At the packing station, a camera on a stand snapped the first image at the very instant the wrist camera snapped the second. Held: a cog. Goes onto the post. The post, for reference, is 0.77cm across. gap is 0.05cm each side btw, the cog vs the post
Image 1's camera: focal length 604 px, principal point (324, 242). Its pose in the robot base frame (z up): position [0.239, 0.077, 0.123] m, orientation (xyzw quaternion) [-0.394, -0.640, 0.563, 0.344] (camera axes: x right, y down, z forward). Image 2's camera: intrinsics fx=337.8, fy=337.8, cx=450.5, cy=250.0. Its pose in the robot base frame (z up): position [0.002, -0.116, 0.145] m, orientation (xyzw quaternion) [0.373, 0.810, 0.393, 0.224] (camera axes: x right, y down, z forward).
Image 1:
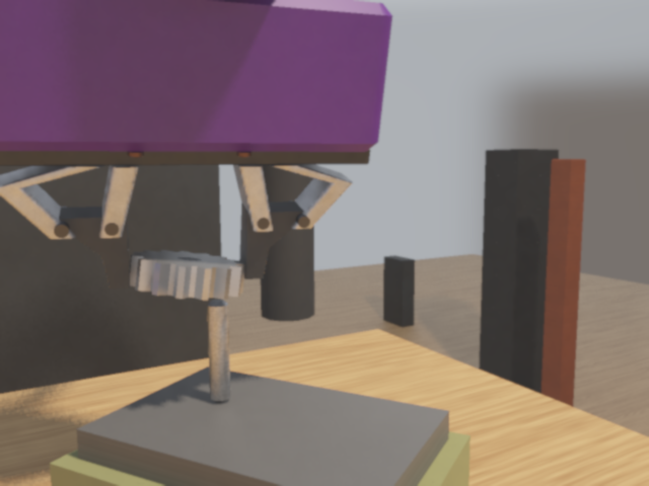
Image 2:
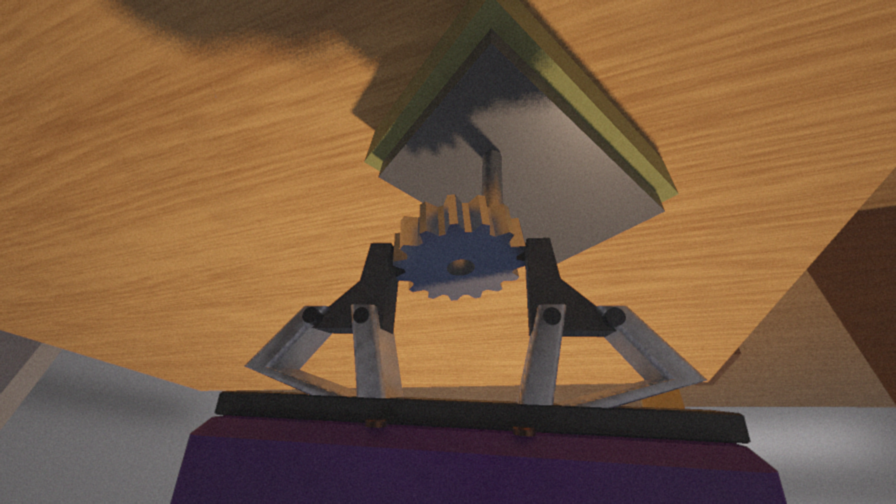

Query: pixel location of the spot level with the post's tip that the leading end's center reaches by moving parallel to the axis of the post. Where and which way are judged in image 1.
(186, 301)

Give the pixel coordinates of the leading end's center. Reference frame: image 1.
(186, 287)

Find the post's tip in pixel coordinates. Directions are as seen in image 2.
(492, 230)

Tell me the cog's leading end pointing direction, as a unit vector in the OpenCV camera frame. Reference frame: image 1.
[-0.12, 0.99, 0.09]

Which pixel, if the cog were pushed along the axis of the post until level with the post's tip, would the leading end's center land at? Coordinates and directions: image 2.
(459, 228)

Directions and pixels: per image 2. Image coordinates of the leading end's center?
(458, 240)

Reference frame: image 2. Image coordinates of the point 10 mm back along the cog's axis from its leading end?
(460, 266)

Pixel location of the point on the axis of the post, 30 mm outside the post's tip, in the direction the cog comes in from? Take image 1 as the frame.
(215, 218)

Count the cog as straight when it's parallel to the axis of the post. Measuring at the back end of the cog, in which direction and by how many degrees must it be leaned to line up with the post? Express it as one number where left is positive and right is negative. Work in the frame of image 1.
+8°

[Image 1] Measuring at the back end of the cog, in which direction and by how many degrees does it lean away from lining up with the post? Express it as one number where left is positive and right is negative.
-8°

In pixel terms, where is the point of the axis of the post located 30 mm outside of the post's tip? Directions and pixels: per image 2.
(492, 314)

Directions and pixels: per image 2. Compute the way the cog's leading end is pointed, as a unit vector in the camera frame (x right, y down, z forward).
[-0.06, -0.80, 0.60]

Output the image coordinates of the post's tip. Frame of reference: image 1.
(217, 300)

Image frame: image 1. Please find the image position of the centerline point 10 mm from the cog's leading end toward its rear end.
(189, 260)

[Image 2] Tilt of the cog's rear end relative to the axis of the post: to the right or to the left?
right

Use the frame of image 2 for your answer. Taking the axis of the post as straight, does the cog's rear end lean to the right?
yes
